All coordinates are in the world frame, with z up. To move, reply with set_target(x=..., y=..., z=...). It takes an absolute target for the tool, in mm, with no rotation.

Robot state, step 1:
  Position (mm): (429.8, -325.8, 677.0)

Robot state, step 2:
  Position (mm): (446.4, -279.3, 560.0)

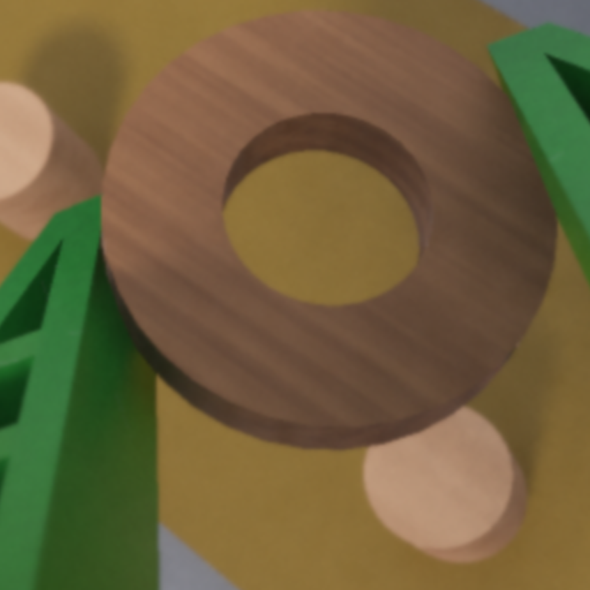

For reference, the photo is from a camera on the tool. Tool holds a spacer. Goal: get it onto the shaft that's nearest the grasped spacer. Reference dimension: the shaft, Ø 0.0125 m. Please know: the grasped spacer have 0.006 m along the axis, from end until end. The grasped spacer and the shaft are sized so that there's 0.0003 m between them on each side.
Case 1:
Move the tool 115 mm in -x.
set_target(x=331.4, y=-279.3, z=560.0)
